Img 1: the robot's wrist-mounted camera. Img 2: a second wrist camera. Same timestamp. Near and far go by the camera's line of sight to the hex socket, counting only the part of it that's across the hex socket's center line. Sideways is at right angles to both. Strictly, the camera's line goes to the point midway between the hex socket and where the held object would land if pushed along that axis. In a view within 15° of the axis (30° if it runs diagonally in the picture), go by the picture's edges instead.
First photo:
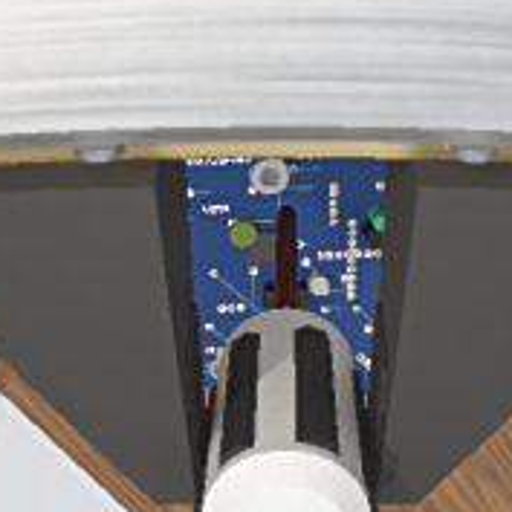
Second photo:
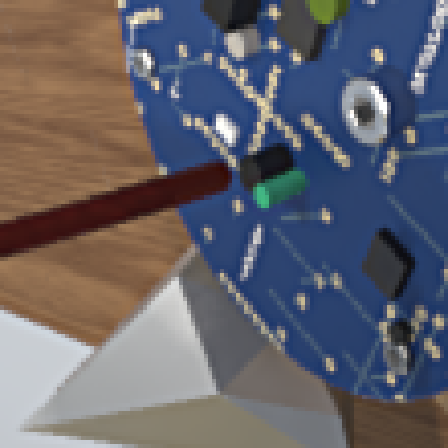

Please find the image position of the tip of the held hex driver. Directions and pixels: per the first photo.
[286, 212]
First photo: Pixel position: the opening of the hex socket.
[270, 177]
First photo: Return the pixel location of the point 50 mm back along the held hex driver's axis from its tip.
[286, 310]
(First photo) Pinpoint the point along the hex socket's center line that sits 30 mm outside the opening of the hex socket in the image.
[286, 221]
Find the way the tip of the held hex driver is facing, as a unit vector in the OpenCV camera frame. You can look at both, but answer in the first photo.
[0.00, -0.55, 0.83]
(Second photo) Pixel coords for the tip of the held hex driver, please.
[224, 174]
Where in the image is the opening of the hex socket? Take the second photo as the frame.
[362, 112]
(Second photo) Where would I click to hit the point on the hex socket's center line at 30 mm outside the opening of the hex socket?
[192, 184]
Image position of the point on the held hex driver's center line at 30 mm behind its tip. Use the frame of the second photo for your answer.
[35, 230]
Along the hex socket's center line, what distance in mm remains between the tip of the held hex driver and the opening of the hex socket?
24.6 mm
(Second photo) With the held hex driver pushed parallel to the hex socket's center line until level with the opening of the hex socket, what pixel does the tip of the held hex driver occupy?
[361, 116]
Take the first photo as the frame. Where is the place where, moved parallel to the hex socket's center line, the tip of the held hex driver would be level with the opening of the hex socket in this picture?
[273, 177]
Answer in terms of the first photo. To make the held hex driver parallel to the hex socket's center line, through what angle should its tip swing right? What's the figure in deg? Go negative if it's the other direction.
-7
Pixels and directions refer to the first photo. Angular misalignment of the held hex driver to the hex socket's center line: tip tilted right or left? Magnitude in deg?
Right, 7°
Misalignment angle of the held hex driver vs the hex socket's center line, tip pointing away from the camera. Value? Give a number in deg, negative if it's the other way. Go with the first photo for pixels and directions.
3
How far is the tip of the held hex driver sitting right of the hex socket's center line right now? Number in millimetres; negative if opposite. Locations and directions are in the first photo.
0.6
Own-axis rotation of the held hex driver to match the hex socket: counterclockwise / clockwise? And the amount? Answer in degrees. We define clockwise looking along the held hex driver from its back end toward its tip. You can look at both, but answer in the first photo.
Unclear from this view: probably between 26° clockwise and 14° counterclockwise. I'd look again from closer, or from another side.
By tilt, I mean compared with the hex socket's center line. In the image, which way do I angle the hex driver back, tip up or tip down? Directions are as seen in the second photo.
Tip up
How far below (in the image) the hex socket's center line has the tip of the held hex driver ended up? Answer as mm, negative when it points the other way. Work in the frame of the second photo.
0.3
